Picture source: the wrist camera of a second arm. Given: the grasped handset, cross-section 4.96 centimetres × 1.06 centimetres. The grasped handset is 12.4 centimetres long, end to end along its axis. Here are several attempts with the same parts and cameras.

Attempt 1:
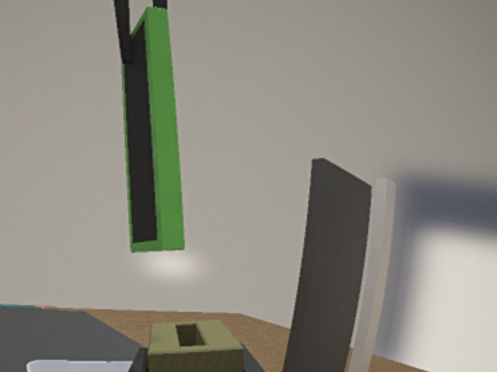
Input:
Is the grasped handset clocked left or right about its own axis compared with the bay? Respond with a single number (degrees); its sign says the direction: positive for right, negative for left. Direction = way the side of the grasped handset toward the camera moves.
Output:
21

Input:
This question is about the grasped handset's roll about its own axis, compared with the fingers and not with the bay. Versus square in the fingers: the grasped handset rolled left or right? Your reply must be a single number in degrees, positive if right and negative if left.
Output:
21

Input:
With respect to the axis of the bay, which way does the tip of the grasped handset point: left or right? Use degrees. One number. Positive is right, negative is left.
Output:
0
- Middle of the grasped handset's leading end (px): (154, 251)
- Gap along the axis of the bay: 40.4 mm

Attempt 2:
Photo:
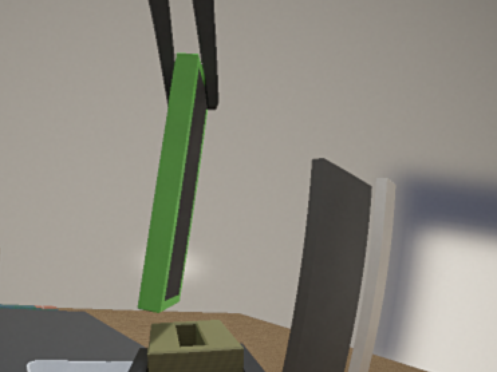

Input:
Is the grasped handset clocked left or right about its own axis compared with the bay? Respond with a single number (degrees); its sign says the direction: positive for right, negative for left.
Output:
-13

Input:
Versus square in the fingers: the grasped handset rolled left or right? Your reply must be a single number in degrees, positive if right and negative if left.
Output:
-13

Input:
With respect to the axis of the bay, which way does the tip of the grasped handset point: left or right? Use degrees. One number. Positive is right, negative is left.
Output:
-12
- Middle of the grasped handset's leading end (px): (160, 305)
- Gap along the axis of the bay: 13.0 mm

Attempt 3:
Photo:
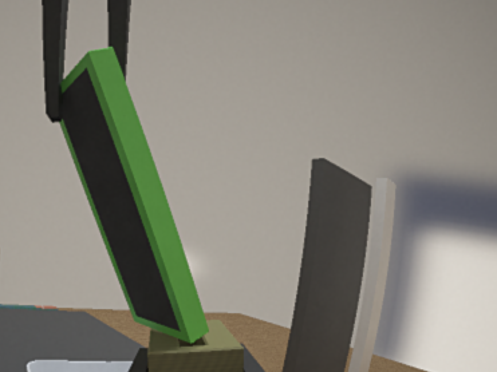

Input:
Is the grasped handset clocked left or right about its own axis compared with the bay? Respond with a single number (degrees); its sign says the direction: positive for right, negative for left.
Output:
32

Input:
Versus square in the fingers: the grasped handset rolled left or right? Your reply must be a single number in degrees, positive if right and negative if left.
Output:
34

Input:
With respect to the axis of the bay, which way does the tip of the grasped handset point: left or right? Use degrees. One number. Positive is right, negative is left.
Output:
15
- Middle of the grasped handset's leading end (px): (168, 327)
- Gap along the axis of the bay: 4.1 mm

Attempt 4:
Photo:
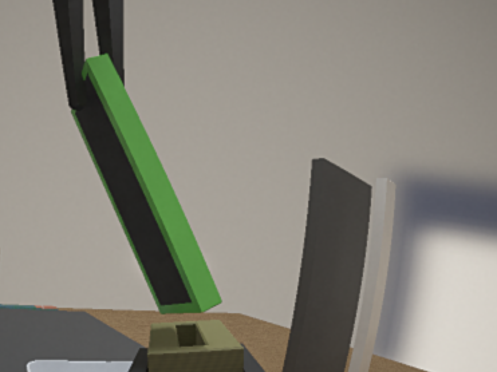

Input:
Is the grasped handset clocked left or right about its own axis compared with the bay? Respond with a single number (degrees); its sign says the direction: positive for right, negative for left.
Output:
22

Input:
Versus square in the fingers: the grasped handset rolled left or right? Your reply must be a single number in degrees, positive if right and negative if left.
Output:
-27

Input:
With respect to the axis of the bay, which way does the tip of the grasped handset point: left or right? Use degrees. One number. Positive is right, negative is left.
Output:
21
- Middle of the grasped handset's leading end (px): (188, 309)
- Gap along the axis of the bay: 12.3 mm

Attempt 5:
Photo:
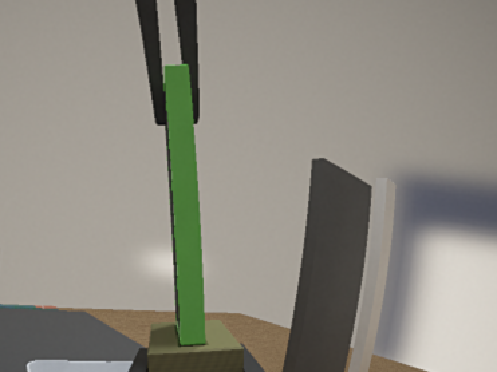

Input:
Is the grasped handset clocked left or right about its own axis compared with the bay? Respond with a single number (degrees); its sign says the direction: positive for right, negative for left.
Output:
0

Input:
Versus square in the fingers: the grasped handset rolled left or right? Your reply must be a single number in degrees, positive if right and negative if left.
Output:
0

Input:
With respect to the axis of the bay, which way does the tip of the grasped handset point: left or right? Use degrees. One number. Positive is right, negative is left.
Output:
0
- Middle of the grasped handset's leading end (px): (188, 332)
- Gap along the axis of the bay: 0.1 mm

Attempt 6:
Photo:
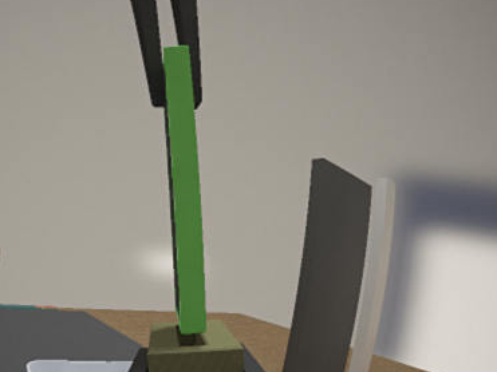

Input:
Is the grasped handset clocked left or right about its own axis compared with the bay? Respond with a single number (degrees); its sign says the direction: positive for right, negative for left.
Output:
1

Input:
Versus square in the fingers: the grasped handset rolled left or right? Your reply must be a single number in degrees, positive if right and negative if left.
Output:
-13

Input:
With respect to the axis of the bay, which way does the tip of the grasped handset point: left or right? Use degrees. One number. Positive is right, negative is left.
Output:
0
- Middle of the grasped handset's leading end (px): (188, 320)
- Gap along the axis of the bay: 6.7 mm

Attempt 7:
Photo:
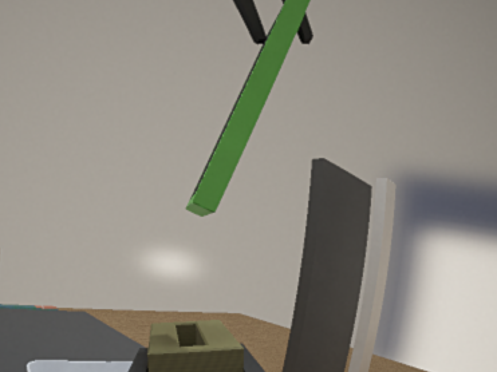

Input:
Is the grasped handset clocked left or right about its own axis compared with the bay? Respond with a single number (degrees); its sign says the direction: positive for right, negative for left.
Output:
0

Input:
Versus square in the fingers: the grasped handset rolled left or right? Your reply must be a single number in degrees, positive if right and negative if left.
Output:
-1

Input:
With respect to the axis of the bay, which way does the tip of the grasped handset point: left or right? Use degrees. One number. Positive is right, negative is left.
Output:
-28
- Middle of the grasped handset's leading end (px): (197, 211)
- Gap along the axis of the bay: 58.8 mm

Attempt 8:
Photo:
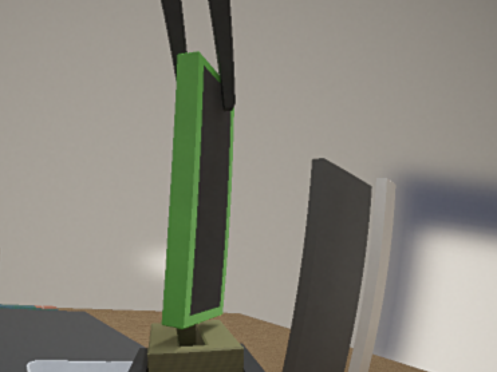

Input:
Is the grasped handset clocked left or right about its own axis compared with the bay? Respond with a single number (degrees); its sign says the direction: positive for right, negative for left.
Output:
-29

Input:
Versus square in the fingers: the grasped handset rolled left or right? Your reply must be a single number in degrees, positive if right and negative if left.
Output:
-26

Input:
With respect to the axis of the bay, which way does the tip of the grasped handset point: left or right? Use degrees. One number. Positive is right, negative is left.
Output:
-7
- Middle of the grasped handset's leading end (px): (195, 319)
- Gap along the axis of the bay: 6.6 mm
